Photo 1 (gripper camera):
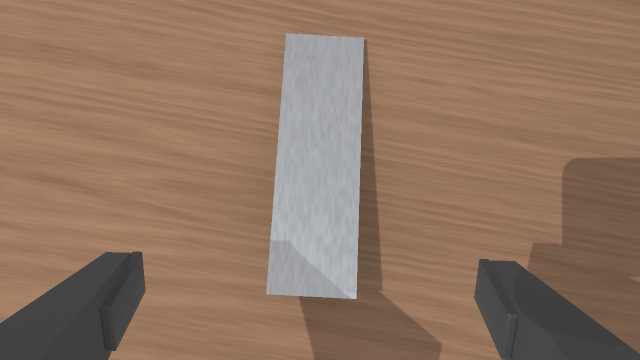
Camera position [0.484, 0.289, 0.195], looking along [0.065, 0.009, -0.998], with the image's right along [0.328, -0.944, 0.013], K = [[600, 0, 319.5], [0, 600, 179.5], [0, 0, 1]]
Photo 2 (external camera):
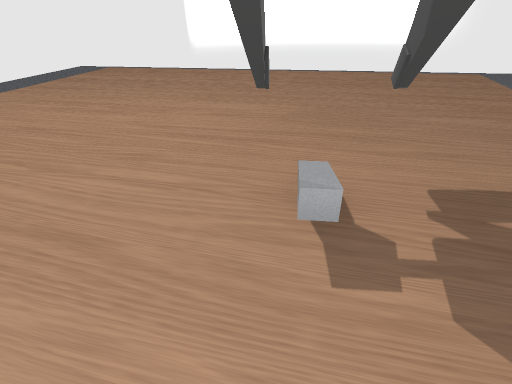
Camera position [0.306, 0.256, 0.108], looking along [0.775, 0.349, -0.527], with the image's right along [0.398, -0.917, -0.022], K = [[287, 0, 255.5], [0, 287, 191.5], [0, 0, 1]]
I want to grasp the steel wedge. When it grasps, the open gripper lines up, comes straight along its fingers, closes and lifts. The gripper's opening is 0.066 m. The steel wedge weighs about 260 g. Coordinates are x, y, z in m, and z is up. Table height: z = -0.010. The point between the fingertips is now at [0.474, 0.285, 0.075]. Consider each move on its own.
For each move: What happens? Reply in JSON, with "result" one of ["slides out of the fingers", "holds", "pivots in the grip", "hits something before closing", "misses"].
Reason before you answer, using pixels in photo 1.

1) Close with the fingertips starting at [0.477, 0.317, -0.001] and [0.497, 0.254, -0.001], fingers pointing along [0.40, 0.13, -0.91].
Open fingertips: [222, 210] and [424, 214]
Their height above the table: 0.009 m
Way in: clear.
The fingers overlap it by 0.016 m from their tips.
Width at the pads: 0.026 m
Once gripped, the pads press on it head-on.
Weight: about 260 g
Center of mass: [316, 192]
The pads can hold that.
Answer: {"result": "holds"}

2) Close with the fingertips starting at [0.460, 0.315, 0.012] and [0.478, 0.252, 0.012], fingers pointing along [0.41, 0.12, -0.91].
Open fingertips: [202, 266] and [419, 277]
Their height above the table: 0.022 m
Way in: clear.
The fingers overlap it by 0.006 m from their tips.
Width at the pads: 0.026 m
Once gripped, the pads press on it head-on.
Weight: about 260 g
Center of mass: [316, 192]
The pads can hold that.
Answer: {"result": "holds"}
